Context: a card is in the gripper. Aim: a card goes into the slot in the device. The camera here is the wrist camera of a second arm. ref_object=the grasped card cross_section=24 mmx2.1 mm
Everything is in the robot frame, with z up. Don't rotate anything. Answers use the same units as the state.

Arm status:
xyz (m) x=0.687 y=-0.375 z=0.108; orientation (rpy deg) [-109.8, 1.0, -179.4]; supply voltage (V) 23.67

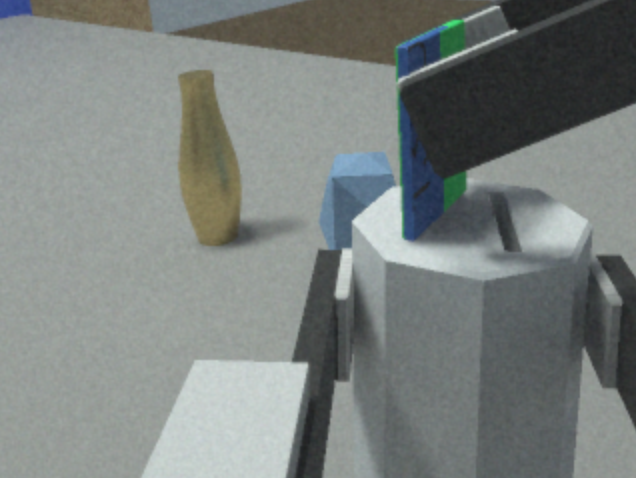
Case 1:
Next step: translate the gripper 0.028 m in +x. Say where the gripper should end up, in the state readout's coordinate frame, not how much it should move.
x=0.715 y=-0.375 z=0.108
